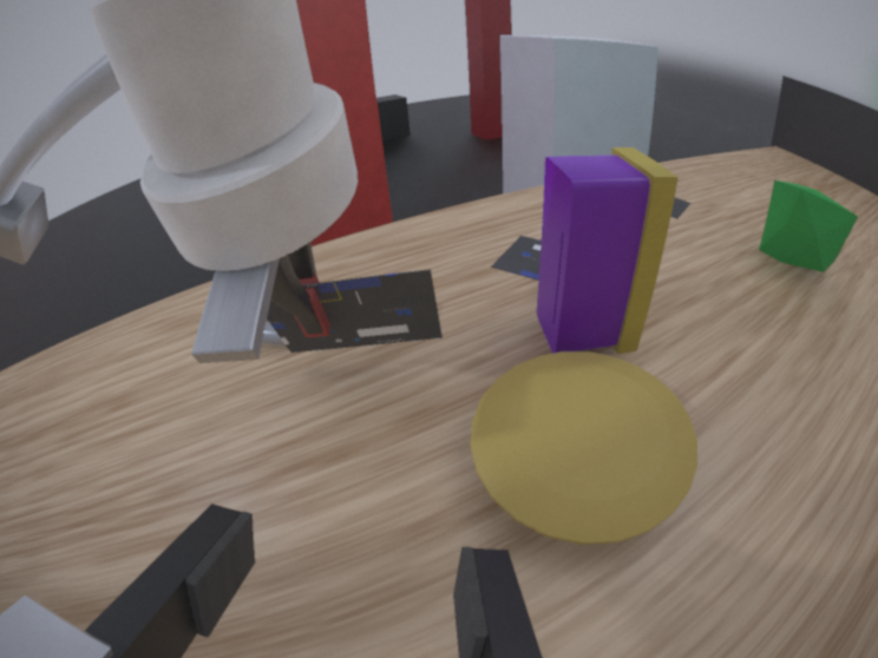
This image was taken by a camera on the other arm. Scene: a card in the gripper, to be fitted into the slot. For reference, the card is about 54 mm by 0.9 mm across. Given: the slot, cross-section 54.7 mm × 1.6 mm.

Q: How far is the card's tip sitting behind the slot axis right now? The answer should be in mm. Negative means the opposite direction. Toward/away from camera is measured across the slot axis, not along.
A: 4
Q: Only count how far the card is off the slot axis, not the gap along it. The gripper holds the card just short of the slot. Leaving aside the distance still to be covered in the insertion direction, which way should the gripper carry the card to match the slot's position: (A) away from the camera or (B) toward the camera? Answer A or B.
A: B
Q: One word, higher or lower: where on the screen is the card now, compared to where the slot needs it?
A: lower
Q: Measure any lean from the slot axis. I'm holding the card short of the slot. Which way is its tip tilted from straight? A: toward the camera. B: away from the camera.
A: A
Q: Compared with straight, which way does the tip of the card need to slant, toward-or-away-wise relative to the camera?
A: Away from the camera
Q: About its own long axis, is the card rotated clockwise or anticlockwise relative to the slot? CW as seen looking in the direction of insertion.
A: Clockwise
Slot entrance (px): (558, 282)
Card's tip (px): (437, 307)
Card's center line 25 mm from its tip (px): (386, 312)
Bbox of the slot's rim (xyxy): [552, 233, 563, 325]
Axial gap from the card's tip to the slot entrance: 60 mm
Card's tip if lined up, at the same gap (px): (436, 296)
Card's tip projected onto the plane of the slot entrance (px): (557, 293)
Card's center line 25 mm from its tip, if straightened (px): (385, 313)
